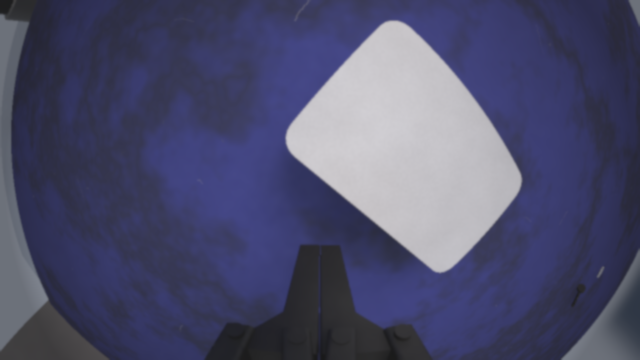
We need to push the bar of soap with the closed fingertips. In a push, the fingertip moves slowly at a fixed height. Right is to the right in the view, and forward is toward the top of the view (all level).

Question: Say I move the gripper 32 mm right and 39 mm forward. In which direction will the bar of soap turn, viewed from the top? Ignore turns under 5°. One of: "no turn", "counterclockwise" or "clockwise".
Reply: no turn

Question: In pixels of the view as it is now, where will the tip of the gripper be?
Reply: (408, 169)

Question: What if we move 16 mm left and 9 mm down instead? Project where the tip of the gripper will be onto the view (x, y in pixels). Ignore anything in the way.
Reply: (285, 249)

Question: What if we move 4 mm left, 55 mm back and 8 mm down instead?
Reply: (312, 325)

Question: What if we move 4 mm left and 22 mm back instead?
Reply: (310, 297)
